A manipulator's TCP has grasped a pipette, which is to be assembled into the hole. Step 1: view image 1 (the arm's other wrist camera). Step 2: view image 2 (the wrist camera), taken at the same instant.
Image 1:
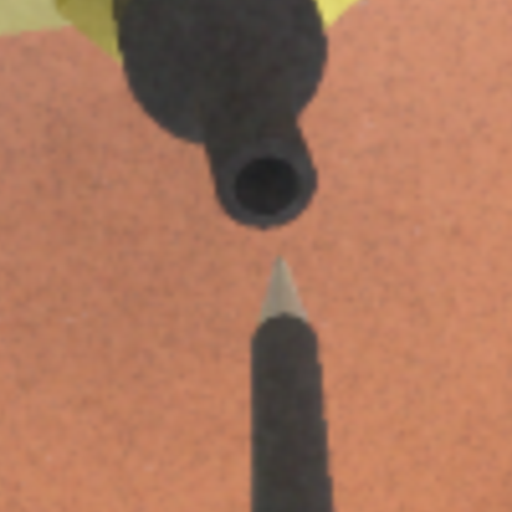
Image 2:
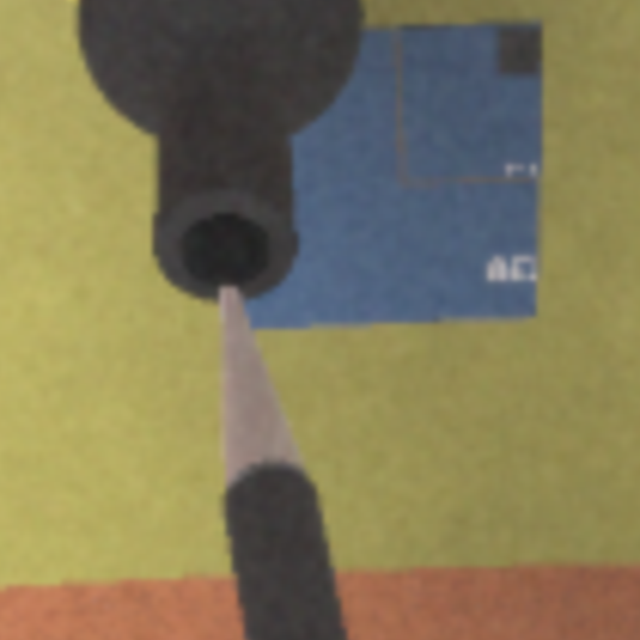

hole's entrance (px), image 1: [267, 186]
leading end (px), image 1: [279, 261]
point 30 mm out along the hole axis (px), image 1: [312, 336]
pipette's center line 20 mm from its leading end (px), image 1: [284, 344]
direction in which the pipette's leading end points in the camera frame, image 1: [0.09, -0.48, 0.88]
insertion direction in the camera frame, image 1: [-0.05, -0.59, 0.81]
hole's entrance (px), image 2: [225, 250]
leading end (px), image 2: [228, 290]
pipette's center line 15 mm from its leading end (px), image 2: [258, 440]
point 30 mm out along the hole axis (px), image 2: [230, 507]
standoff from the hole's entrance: 10.1 mm
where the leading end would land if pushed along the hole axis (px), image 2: [226, 213]
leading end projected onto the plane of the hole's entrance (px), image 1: [266, 215]
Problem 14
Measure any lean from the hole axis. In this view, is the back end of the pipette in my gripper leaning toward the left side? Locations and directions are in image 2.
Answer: No
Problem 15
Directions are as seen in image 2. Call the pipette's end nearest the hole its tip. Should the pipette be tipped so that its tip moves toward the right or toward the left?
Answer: Its tip should move toward the right.
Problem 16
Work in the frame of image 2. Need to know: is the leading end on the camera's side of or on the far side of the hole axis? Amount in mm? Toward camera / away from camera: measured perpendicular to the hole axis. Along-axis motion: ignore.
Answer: camera's side, 3.7 mm
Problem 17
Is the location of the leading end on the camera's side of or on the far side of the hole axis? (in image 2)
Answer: camera's side
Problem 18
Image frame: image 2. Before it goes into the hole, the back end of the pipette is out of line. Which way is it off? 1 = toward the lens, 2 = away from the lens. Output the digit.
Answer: 2
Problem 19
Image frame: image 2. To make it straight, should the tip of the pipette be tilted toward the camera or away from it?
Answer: The tip should be tilted 8° away from the camera.
